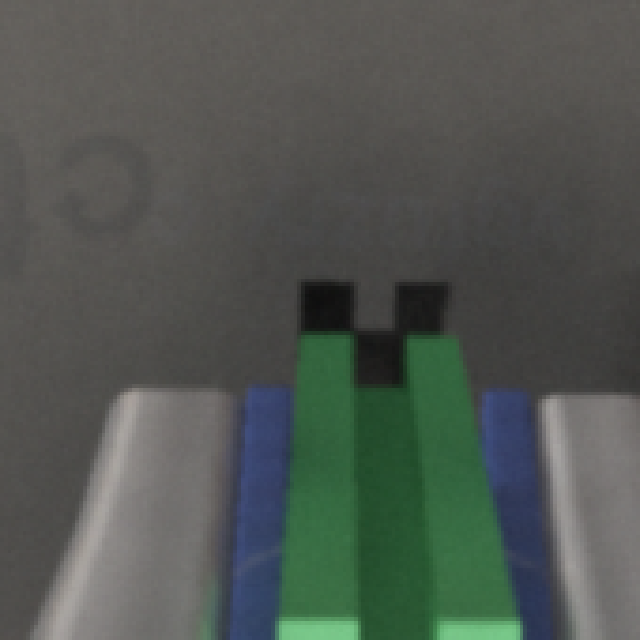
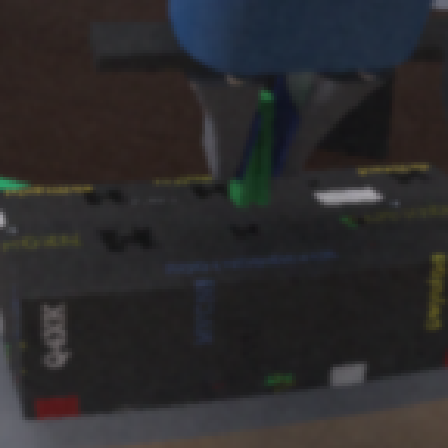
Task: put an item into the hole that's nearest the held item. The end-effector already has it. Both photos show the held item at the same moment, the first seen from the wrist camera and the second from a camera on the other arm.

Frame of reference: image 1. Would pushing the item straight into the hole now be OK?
Yes. It's lined up and straight, so guide it straight in.
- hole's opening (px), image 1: [373, 359]
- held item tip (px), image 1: [377, 415]
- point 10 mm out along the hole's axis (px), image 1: [377, 421]
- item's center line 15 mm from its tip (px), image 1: [384, 541]
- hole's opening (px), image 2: [247, 231]
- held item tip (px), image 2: [249, 201]
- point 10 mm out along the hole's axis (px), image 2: [249, 198]
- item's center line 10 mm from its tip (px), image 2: [250, 167]
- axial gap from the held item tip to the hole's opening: 9 mm
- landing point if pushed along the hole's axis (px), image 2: [247, 231]
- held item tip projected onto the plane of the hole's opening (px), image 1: [373, 359]
